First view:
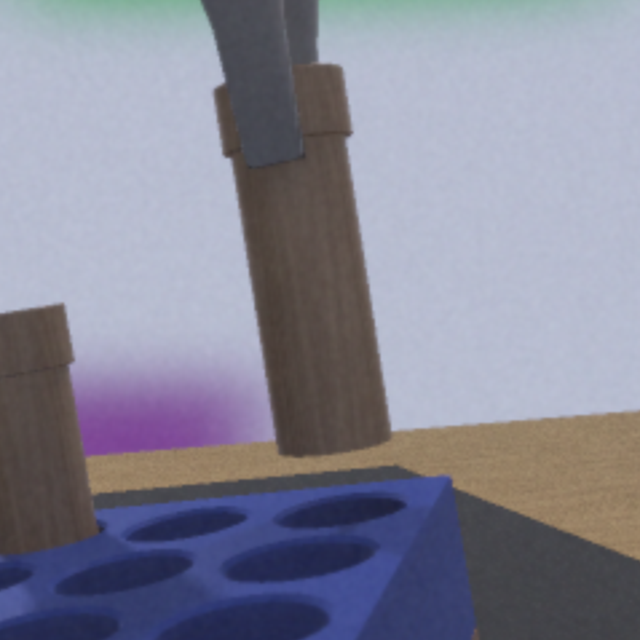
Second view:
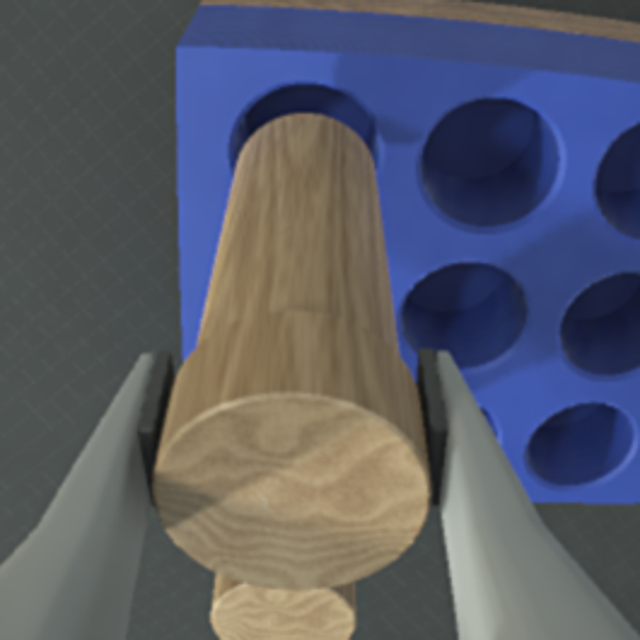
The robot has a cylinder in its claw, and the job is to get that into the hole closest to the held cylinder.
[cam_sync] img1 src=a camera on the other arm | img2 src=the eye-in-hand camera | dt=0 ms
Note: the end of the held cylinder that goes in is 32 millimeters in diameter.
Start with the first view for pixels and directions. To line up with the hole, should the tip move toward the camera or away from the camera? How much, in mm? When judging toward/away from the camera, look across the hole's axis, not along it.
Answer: 0 mm
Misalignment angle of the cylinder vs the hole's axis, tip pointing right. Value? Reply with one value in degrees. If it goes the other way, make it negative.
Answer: -1
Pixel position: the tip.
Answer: [334, 444]
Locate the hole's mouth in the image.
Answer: [341, 509]
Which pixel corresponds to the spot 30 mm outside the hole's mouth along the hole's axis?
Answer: [323, 403]
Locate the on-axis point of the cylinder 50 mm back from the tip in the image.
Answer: [306, 266]
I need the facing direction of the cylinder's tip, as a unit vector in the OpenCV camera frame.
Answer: [0.16, 0.99, 0.03]
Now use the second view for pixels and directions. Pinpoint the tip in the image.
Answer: [305, 179]
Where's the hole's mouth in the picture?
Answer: [306, 153]
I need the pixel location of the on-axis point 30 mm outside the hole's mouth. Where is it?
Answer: [305, 207]
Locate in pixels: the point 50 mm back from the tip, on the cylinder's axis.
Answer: [300, 293]
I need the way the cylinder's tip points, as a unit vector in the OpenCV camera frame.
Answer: [0.02, -0.56, 0.83]
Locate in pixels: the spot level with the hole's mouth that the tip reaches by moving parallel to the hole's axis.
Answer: [306, 149]
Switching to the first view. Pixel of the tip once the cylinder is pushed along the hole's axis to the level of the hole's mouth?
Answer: [345, 508]
